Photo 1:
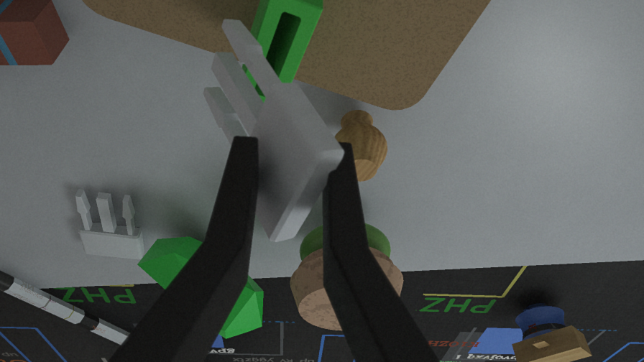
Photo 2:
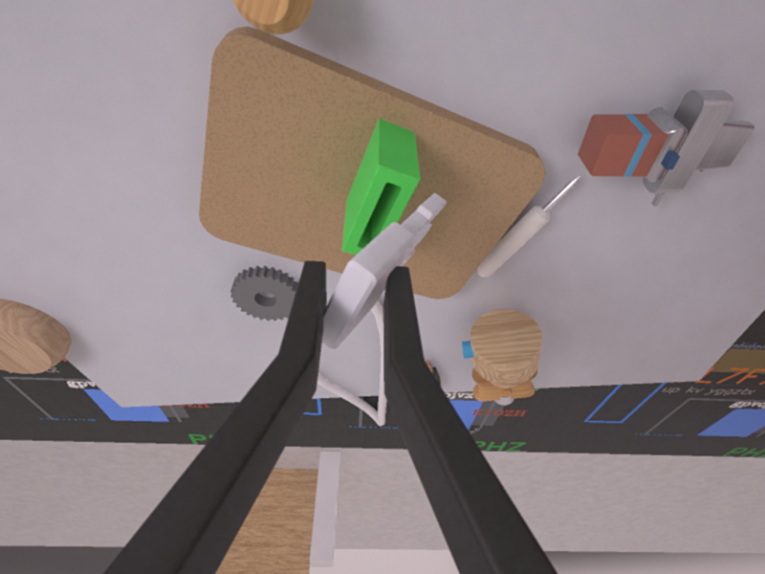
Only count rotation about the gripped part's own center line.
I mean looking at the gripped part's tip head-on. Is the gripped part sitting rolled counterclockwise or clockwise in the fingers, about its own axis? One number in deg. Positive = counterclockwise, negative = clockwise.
20
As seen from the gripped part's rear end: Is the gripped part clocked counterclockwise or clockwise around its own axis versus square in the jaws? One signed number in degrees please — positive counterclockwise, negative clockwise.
-20
